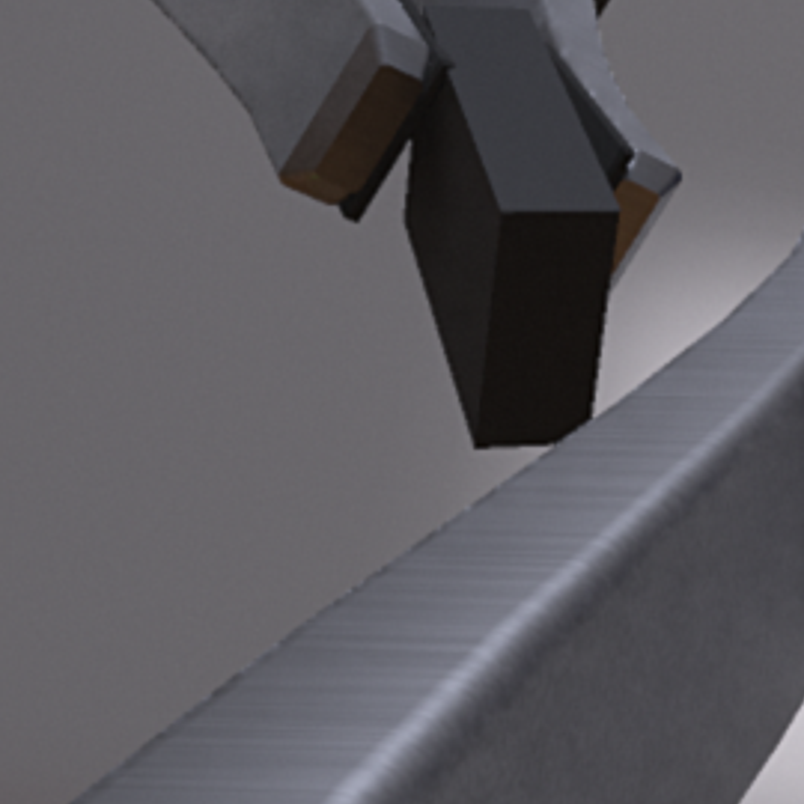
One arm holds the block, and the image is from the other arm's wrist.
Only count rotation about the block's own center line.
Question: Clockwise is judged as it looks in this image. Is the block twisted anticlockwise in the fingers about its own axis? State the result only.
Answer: yes
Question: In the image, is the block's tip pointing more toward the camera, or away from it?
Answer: toward
